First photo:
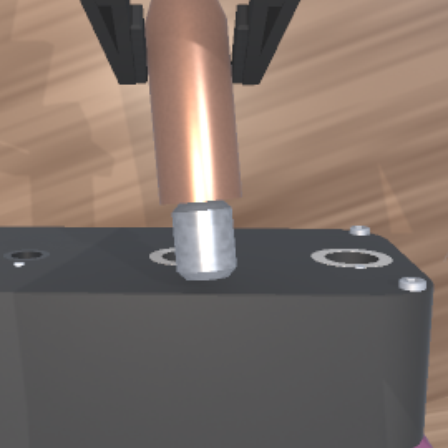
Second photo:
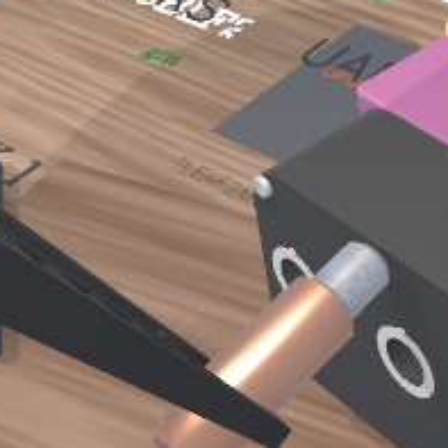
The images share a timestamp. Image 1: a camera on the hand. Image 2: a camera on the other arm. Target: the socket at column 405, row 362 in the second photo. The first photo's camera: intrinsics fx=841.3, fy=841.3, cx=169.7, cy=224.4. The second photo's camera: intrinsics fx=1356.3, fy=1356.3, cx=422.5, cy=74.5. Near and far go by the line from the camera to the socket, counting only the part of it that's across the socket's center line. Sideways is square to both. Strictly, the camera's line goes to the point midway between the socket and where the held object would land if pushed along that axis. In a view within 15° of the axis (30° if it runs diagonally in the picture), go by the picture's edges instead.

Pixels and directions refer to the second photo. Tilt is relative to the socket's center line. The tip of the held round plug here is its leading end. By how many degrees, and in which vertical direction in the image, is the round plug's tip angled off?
10° up
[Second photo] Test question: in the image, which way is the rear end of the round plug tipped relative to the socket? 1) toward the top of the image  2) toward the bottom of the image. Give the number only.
2
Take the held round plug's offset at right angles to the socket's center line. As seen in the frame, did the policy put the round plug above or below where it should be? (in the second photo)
Above
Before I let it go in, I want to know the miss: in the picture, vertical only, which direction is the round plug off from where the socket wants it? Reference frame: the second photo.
Up
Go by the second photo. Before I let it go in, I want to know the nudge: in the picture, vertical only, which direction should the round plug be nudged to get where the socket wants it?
Down
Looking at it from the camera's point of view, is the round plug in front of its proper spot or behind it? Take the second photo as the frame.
front
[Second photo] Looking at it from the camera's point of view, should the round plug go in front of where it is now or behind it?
behind
